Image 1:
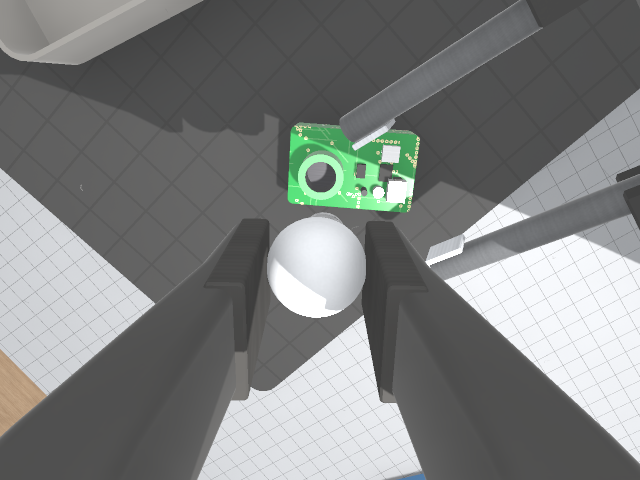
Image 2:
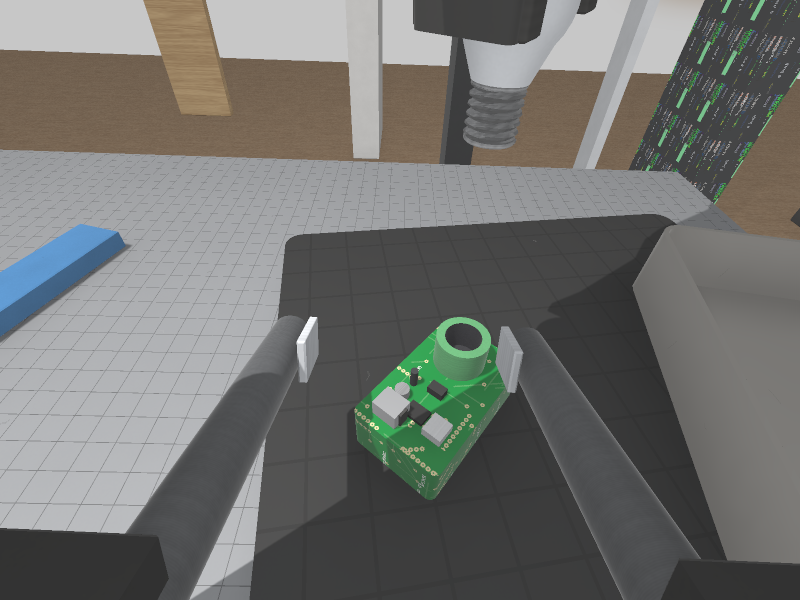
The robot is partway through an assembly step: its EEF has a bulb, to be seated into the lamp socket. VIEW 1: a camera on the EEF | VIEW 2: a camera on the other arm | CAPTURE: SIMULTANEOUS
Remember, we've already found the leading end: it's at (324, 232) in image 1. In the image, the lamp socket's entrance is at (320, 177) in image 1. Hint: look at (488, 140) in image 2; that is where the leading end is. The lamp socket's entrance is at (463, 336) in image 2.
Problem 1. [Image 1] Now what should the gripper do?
Shift the bulb 0.0051 m left and 0.0027 m up in the image. Then push it straight in.

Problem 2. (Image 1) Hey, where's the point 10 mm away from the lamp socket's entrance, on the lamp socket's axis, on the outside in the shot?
(319, 181)

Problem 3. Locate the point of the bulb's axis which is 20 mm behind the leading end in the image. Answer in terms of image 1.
(319, 253)

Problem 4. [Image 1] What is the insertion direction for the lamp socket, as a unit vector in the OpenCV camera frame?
[0.05, -0.31, 0.95]

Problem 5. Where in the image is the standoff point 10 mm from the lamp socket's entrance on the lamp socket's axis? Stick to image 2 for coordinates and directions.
(467, 319)

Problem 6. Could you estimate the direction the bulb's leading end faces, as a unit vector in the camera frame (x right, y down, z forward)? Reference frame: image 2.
[-0.04, 0.74, 0.67]

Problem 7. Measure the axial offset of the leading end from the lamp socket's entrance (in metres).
0.0799

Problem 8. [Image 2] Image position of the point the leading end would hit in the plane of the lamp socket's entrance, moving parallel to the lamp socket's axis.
(451, 341)

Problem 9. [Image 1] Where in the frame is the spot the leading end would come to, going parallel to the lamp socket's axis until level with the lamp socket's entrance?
(331, 183)
